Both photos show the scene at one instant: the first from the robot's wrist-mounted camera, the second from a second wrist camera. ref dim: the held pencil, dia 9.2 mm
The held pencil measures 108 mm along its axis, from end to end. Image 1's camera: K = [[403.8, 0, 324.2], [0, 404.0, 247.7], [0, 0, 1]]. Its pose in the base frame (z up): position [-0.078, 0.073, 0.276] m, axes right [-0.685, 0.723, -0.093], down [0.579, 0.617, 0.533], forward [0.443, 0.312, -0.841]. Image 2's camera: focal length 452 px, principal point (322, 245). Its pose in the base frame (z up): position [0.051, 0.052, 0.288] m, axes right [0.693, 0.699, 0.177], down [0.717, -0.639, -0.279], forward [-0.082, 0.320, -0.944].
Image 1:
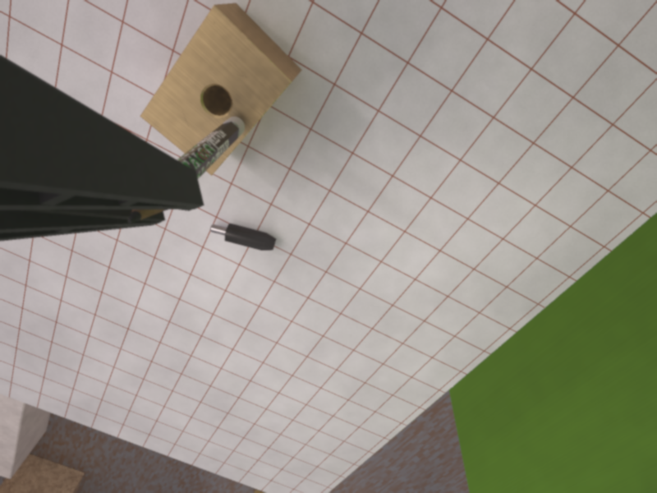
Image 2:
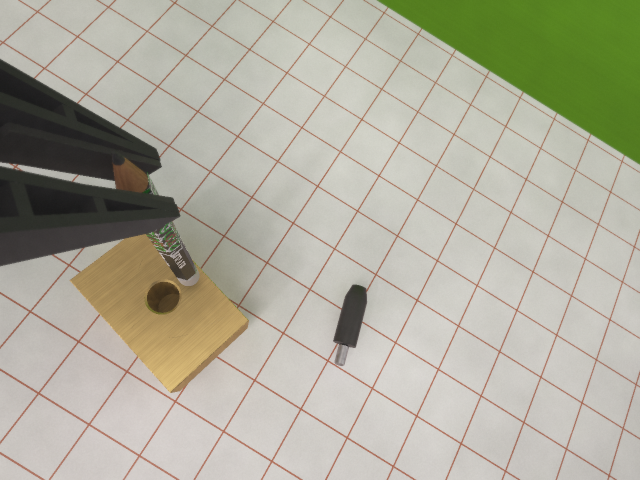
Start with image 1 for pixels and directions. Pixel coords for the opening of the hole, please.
(216, 101)
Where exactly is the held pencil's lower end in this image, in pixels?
(235, 126)
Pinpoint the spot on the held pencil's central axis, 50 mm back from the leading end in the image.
(202, 155)
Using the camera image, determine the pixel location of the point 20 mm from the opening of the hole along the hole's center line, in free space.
(201, 111)
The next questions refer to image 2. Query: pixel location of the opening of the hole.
(163, 296)
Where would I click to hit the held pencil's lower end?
(189, 276)
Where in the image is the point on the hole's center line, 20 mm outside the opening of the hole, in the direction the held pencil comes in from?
(155, 288)
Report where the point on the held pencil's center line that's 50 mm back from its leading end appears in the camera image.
(166, 239)
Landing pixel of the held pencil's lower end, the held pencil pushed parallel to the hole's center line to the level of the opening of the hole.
(189, 278)
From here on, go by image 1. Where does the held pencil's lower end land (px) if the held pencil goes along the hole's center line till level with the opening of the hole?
(237, 124)
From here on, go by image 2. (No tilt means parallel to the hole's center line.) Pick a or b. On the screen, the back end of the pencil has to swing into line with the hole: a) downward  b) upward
a
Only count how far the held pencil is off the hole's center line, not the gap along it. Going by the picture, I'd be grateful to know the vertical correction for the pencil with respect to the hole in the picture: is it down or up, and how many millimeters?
Down, 8.8 mm
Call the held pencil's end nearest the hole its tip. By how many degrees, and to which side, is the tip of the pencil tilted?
3° to the right
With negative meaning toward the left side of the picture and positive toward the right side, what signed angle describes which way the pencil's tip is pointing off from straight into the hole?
+3°
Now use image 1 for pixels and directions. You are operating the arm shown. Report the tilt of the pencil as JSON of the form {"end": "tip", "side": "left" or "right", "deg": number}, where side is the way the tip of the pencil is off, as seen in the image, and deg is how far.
{"end": "tip", "side": "left", "deg": 2}
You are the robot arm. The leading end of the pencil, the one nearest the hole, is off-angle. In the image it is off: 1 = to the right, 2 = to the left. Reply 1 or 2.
2
